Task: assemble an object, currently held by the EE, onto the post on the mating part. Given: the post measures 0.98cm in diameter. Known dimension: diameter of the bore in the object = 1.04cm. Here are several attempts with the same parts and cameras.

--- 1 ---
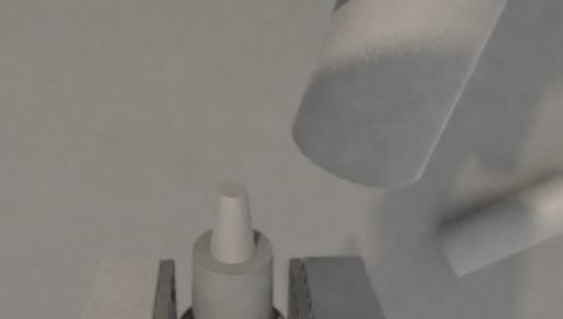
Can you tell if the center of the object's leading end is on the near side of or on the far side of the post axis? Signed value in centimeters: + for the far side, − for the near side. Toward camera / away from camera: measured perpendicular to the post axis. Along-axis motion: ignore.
0.16
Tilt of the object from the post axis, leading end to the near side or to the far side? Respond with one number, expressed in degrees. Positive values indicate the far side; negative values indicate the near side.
-3
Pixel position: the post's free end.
(232, 189)
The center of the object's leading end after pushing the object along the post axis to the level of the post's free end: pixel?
(350, 187)
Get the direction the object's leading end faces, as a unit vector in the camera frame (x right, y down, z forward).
[-0.25, 0.75, 0.61]

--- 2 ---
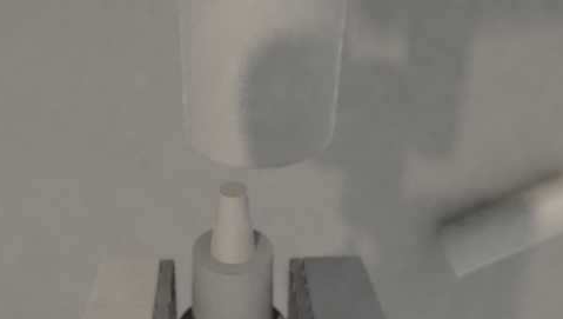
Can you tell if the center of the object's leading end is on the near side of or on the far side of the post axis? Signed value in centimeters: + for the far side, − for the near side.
-0.32
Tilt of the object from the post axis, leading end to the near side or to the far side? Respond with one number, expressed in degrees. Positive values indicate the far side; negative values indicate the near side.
0
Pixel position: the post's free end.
(232, 189)
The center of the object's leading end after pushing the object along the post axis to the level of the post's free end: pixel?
(256, 208)
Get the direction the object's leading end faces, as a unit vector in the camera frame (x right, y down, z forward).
[0.01, 0.76, 0.65]

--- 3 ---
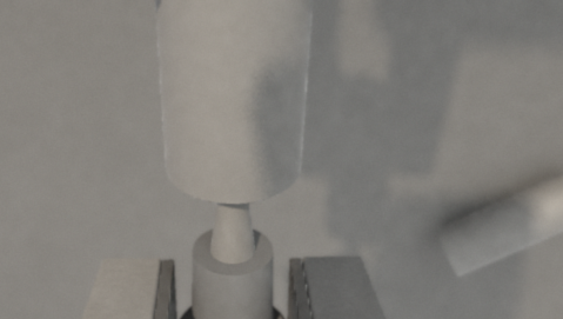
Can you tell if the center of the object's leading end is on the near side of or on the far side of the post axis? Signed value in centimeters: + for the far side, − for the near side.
0.00
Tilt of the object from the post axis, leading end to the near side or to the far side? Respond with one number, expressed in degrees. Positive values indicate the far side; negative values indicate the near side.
0
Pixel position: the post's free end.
(232, 189)
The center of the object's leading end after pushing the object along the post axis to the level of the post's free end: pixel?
(232, 189)
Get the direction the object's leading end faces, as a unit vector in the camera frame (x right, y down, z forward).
[0.01, 0.76, 0.65]

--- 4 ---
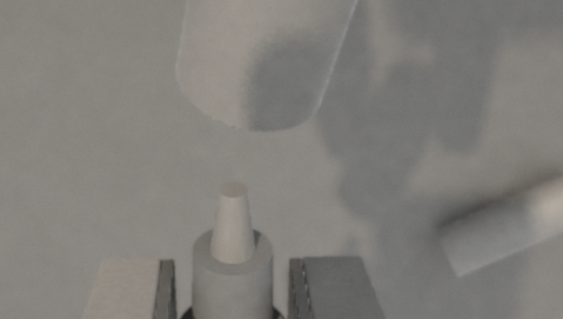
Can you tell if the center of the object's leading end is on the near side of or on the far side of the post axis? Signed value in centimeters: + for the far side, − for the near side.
-0.10
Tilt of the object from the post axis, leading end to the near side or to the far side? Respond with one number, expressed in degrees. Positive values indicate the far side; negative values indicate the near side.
11
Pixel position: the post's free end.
(232, 189)
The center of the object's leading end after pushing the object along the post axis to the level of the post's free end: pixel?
(246, 195)
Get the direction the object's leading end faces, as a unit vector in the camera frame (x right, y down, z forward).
[-0.17, 0.60, 0.78]

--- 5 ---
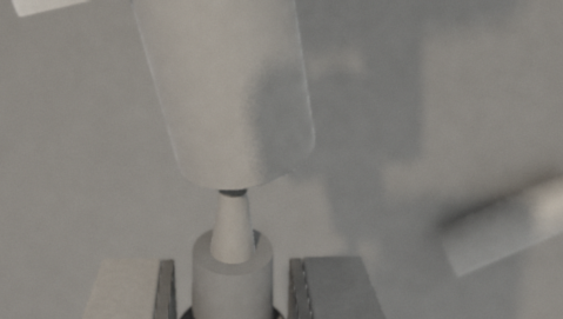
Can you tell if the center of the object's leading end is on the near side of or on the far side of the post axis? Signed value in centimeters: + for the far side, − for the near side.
-0.07
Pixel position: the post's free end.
(232, 189)
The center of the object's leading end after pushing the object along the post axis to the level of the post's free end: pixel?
(245, 193)
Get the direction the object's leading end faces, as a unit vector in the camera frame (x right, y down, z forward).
[0.21, 0.74, 0.63]

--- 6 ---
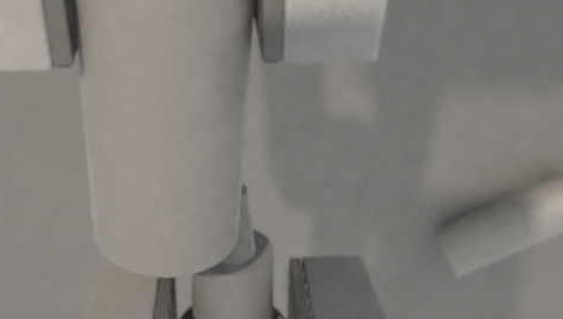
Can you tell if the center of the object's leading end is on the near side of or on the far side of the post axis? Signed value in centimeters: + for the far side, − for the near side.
-0.75
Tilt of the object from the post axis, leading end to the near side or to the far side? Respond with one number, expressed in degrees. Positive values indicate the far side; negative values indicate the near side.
2
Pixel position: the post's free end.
(232, 189)
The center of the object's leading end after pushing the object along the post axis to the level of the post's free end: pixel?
(166, 236)
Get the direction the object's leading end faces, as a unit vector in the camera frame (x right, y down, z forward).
[-0.04, 0.74, 0.67]

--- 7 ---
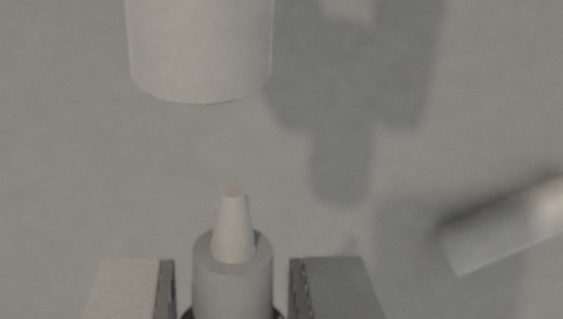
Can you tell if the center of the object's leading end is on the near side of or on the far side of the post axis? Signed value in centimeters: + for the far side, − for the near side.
0.40
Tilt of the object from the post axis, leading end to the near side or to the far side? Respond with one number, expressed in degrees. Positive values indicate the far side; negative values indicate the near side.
2
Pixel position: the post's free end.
(232, 189)
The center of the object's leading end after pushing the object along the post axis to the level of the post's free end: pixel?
(203, 168)
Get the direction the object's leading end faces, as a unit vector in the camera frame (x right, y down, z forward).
[0.01, 0.74, 0.68]

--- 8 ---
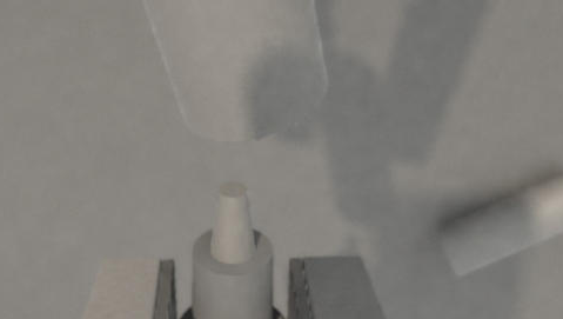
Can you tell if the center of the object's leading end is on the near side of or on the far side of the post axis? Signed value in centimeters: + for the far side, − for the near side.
-0.13
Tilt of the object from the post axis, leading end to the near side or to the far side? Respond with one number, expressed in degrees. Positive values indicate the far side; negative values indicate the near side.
6
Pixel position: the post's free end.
(232, 189)
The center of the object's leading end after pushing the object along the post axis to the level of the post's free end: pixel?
(252, 197)
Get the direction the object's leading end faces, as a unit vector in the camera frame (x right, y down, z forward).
[0.25, 0.67, 0.70]
